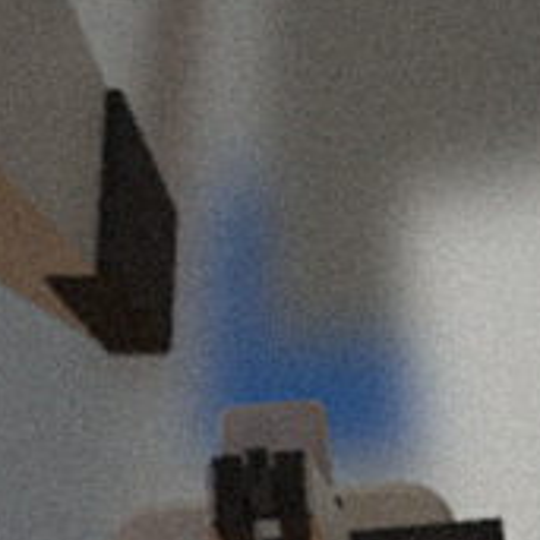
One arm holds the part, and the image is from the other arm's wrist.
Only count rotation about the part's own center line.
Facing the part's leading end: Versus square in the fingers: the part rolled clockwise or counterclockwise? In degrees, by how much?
0 degrees
